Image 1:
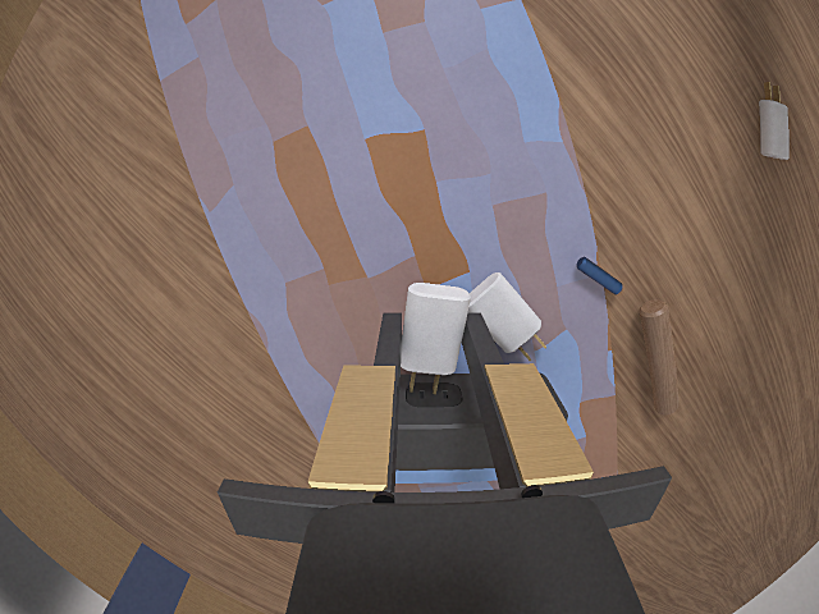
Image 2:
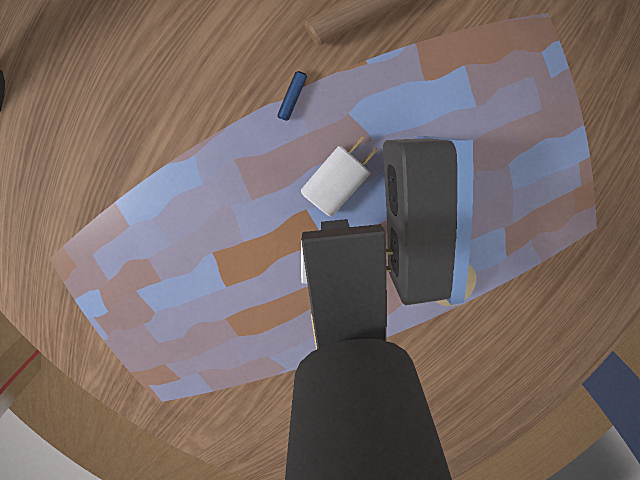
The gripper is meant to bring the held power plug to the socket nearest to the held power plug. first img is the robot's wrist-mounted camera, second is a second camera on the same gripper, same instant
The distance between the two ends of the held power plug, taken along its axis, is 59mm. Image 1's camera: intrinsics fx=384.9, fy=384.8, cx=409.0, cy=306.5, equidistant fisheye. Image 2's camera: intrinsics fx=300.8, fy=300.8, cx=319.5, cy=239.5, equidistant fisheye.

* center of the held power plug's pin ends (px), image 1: (422, 390)
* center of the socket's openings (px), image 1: (433, 394)
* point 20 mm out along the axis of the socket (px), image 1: (434, 362)
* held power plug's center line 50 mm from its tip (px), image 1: (437, 307)
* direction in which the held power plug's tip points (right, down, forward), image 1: [-0.13, 0.91, 0.40]
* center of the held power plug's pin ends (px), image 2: (391, 260)
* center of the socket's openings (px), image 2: (394, 252)
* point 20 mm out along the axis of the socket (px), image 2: (364, 255)
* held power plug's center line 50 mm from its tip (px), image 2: (315, 261)
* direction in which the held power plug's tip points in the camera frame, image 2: [1.00, 0.00, 0.06]
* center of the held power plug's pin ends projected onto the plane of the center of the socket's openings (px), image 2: (394, 259)
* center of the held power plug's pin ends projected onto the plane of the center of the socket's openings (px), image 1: (422, 393)

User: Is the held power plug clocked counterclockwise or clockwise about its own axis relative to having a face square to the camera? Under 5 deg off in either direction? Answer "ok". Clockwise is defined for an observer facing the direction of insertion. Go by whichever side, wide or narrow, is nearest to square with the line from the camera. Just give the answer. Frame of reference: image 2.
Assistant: clockwise

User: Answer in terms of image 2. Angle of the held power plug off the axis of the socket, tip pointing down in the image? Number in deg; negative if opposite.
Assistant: 5

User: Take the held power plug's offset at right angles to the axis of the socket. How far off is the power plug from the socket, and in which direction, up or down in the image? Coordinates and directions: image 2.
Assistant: 5.1 mm down

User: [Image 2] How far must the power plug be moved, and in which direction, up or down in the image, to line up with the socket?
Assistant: 5.1 mm up

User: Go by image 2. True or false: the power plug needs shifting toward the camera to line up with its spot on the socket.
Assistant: True

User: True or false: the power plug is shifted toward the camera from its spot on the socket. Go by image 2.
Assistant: False

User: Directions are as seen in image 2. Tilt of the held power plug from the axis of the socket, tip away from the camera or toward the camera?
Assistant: away

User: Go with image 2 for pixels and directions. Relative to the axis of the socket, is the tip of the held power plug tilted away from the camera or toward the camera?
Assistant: away

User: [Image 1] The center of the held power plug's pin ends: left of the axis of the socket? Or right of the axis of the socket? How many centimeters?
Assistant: left, 0.62 cm

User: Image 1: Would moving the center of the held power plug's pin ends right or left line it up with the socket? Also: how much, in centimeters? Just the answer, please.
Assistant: right, 0.62 cm
